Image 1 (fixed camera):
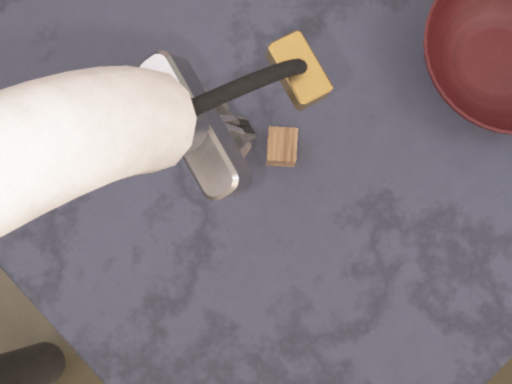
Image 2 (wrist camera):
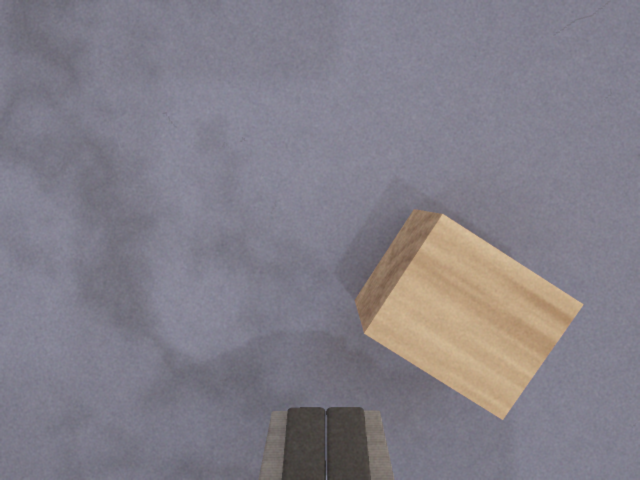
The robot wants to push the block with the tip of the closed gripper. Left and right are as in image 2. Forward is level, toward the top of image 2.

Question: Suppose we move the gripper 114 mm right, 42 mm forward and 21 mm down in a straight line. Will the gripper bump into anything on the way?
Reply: Yes
